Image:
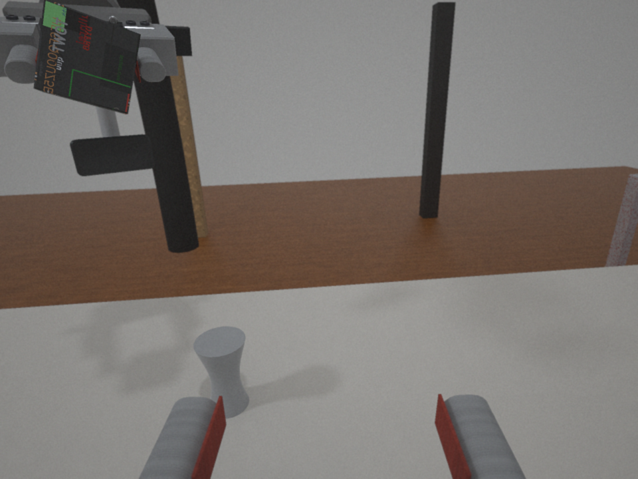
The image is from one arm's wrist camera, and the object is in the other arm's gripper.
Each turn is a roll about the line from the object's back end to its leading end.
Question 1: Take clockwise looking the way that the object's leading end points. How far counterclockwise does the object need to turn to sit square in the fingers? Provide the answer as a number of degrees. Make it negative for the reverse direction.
-19
